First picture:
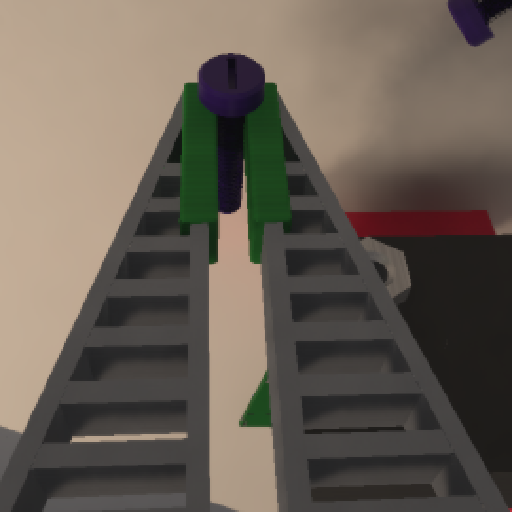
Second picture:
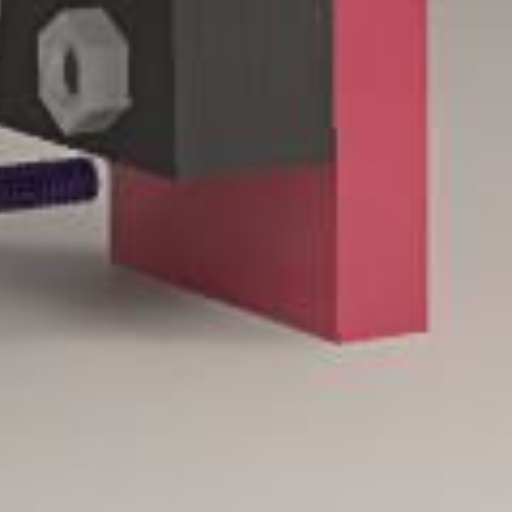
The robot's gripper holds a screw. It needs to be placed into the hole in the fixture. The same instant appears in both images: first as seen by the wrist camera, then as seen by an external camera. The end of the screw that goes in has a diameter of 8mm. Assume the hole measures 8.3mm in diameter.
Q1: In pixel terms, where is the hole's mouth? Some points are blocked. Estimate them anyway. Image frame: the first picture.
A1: [374, 269]

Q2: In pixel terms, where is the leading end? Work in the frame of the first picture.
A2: [226, 203]

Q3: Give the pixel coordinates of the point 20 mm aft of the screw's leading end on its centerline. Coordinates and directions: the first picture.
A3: [228, 155]

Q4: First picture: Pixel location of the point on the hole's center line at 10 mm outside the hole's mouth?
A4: [381, 249]

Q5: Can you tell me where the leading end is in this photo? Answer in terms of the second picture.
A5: [89, 179]

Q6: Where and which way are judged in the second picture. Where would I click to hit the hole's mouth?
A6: [63, 72]

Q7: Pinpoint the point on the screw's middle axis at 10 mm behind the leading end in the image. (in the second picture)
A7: [34, 185]

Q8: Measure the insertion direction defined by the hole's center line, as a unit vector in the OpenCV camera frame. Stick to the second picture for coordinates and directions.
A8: [0.83, -0.12, 0.55]

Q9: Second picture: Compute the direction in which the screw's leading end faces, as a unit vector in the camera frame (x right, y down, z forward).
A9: [0.83, -0.12, 0.55]

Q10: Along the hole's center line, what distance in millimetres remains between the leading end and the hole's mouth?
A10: 17.2 mm

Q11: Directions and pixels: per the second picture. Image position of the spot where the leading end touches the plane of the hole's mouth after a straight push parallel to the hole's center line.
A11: [180, 168]

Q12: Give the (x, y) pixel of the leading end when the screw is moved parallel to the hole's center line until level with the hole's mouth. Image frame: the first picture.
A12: [225, 239]

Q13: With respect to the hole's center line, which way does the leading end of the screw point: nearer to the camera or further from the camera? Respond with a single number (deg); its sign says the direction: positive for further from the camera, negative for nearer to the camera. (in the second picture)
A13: 0

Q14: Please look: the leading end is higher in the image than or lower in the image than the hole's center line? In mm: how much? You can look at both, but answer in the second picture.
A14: 18.5 mm lower

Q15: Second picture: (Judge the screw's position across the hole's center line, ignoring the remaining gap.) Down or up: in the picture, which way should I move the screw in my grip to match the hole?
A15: up

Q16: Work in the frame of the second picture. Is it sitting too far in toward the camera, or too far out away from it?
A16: Too far in toward the camera

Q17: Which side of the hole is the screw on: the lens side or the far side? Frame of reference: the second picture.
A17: the lens side
